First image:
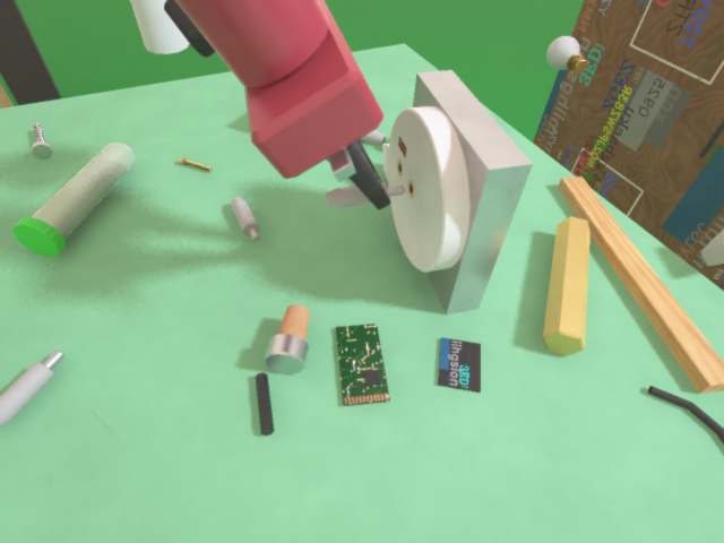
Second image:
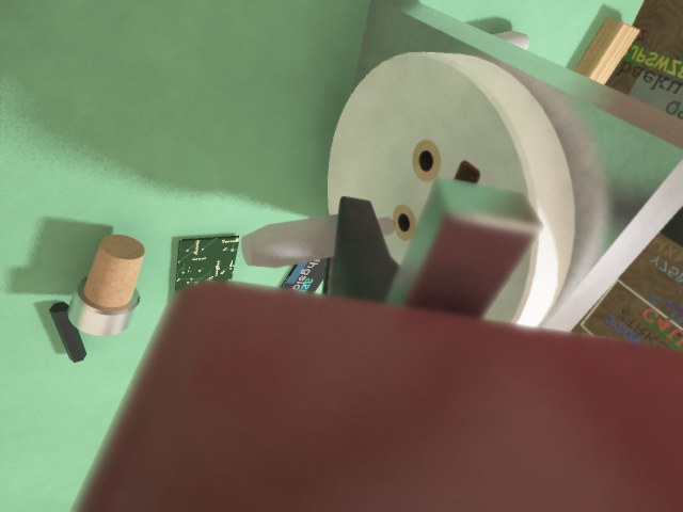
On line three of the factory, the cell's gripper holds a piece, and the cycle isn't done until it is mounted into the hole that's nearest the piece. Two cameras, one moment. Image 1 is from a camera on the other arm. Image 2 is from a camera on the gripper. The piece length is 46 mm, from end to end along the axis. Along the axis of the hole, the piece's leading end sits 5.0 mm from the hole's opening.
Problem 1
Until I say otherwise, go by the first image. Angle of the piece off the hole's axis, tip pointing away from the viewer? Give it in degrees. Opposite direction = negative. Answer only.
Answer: -1
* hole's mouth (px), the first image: (411, 188)
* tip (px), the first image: (403, 190)
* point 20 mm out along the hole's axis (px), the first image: (379, 193)
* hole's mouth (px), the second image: (403, 222)
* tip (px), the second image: (391, 225)
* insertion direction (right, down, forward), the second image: [0.86, -0.20, 0.47]
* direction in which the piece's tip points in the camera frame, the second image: [0.86, -0.18, 0.48]
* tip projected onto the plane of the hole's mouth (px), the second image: (403, 222)
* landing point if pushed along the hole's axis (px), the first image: (411, 188)
